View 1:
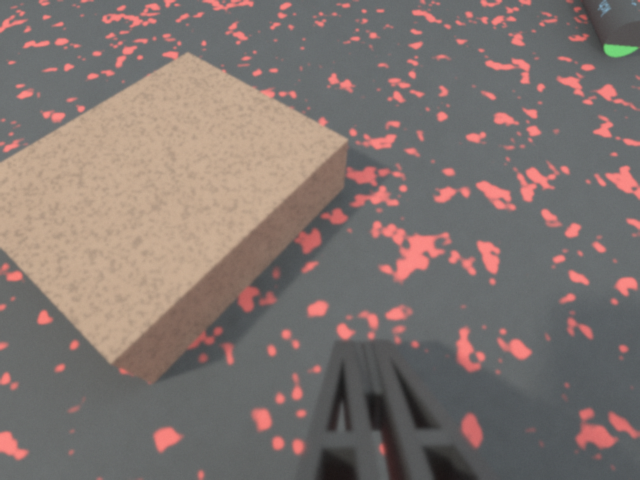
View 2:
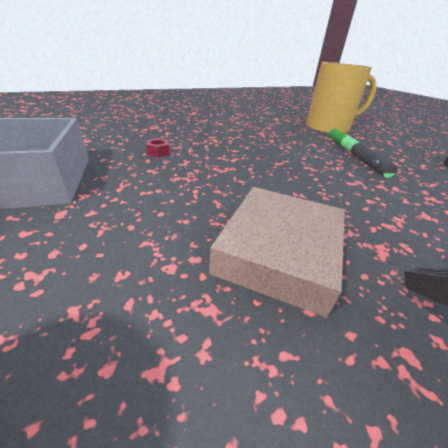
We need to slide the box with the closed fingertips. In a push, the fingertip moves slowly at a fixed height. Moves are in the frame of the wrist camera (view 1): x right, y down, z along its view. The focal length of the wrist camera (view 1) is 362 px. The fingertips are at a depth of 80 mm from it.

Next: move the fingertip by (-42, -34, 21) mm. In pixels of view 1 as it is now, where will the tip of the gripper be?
(200, 211)

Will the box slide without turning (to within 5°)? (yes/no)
yes
